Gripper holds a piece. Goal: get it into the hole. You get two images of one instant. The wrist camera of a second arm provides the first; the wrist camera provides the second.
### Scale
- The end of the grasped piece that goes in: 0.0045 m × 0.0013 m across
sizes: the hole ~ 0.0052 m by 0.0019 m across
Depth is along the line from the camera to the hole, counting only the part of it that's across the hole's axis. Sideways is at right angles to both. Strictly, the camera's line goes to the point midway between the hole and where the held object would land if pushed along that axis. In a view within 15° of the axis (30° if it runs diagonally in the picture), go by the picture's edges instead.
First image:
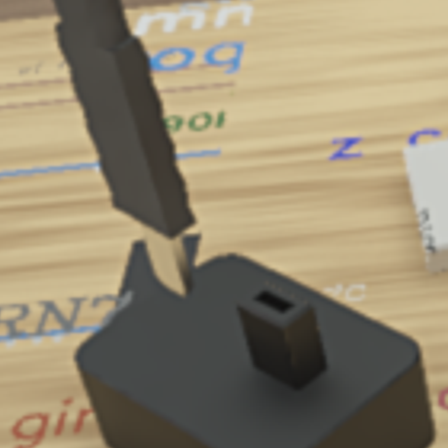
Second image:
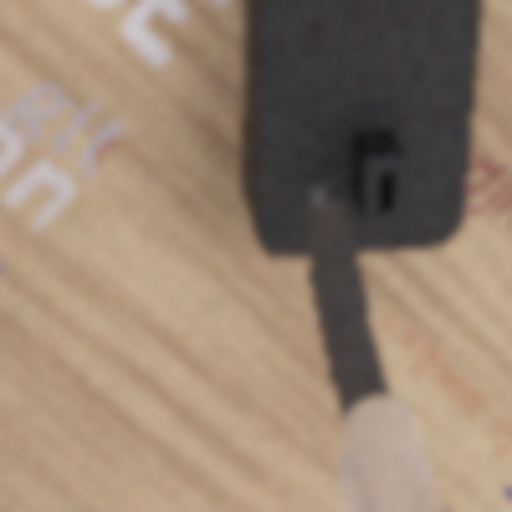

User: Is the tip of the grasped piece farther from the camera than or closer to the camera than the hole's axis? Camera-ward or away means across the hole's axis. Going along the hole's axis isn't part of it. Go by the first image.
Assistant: Closer
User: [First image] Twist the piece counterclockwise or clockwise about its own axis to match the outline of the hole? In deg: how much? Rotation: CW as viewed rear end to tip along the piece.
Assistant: Hard to tell from this view: somewhere between 6 degrees clockwise and 24 degrees counterclockwise. I'd look again from closer, or from another side.
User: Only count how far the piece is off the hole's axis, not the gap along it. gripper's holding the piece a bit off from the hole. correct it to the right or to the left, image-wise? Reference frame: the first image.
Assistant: to the right
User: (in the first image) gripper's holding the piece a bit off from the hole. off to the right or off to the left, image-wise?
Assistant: to the left
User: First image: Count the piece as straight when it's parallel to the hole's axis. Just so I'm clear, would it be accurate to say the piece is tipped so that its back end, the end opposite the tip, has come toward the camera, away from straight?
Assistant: Yes
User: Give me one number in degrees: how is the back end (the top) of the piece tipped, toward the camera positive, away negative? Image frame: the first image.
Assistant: +4°
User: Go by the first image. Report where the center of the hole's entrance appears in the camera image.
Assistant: [273, 301]
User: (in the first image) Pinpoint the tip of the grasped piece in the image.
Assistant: [178, 288]
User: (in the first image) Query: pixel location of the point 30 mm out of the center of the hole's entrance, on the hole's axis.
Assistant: [214, 68]
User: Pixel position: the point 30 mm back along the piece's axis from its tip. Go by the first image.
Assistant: [102, 50]
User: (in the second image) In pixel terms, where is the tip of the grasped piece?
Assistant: [315, 201]
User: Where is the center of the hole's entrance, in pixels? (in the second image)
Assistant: [387, 192]
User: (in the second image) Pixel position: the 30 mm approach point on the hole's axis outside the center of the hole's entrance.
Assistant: [443, 302]
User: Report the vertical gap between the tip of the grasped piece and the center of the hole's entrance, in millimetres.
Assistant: 7.2 mm
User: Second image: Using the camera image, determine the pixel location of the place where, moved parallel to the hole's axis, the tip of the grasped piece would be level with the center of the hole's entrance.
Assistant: [305, 178]
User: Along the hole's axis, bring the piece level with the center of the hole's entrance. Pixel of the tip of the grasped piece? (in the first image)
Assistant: [193, 340]
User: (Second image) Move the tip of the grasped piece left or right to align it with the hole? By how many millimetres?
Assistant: Right, 7.5 mm
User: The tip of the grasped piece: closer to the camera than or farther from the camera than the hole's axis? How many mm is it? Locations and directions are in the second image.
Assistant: Closer, 6.2 mm
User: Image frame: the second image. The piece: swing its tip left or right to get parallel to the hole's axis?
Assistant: Left
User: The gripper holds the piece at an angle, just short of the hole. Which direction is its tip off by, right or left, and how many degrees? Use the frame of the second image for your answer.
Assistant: Right, 4 degrees
